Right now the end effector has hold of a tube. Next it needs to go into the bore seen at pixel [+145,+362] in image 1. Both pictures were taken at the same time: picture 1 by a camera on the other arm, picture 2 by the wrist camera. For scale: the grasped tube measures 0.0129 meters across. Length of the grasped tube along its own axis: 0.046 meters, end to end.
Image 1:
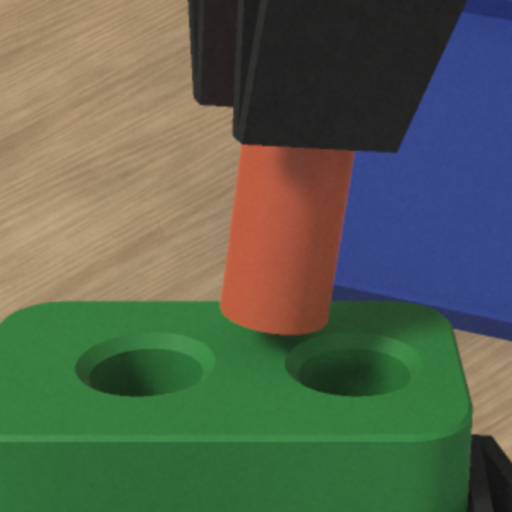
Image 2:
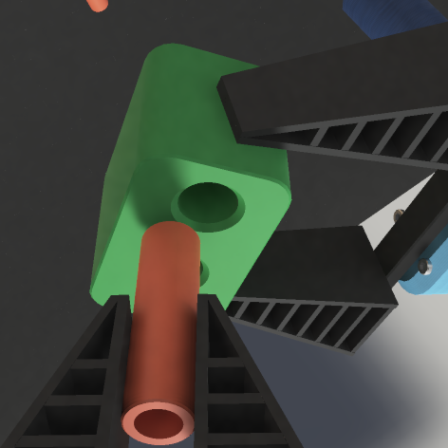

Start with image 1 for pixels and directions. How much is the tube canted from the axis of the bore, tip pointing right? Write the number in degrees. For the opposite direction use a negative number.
-8
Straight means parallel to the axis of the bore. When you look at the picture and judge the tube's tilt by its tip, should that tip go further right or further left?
The tip should go further right.
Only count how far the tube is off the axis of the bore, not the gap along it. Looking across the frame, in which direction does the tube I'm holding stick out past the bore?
To the right.
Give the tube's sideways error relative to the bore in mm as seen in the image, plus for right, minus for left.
+15 mm
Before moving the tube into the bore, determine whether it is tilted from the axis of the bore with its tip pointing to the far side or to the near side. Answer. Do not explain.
near side
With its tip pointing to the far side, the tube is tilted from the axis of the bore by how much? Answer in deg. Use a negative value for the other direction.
-2
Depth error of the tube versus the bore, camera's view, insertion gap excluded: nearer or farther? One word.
farther
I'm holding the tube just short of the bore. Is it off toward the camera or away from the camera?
It's off away from the camera.
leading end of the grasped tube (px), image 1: (274, 312)
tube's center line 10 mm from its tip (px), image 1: (285, 233)
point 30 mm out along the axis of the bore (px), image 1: (131, 111)
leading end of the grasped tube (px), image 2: (170, 243)
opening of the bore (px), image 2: (175, 273)
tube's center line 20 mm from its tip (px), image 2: (166, 311)
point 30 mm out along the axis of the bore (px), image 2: (171, 387)
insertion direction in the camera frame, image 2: [-0.01, -0.72, 0.69]
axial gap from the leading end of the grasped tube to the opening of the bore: 4 mm
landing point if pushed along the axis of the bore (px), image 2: (171, 230)
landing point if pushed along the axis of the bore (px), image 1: (274, 342)
